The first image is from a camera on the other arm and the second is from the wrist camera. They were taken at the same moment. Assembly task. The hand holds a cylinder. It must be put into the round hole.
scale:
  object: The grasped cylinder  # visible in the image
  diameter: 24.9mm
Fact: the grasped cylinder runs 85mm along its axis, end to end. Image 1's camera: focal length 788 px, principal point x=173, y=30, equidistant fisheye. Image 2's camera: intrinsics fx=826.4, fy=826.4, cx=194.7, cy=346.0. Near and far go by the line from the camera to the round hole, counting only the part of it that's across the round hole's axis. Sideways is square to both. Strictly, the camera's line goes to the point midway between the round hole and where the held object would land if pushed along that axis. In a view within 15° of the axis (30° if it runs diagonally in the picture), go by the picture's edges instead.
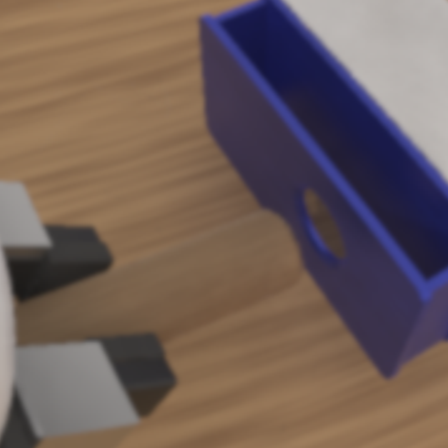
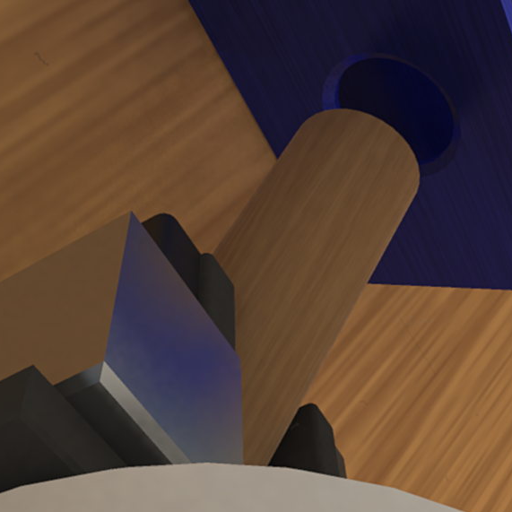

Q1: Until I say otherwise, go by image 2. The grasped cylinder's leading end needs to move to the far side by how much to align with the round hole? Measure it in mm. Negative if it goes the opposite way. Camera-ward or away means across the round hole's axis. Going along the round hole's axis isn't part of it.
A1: 0.0

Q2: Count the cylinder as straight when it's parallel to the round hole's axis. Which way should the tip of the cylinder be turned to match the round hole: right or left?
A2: Right

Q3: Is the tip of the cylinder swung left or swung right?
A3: It's swung left.

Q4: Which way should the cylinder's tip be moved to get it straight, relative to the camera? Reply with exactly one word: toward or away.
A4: toward

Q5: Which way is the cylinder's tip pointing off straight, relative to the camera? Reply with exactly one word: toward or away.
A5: away
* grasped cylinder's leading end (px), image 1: x=284, y=245
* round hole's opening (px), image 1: x=318, y=227
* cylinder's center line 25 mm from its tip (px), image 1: x=210, y=277
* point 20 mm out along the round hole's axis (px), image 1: x=262, y=257
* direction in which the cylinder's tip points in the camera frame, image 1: [0.90, -0.27, 0.35]
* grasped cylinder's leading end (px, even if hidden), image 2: x=358, y=159
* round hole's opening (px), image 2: x=388, y=119
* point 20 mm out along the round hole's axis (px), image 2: x=338, y=186
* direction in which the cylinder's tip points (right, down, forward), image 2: [0.48, -0.73, 0.49]
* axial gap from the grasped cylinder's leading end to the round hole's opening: 12.3 mm
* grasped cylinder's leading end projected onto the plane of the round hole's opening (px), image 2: x=388, y=118
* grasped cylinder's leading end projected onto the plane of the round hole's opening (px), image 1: x=318, y=227

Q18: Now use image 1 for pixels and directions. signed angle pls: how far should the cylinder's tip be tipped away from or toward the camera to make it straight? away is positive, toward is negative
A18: -6°

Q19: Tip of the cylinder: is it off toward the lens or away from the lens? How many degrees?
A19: Away from the lens, 6°

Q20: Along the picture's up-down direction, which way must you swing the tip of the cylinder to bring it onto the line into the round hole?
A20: Upward

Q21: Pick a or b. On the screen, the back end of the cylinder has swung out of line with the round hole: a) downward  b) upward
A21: b
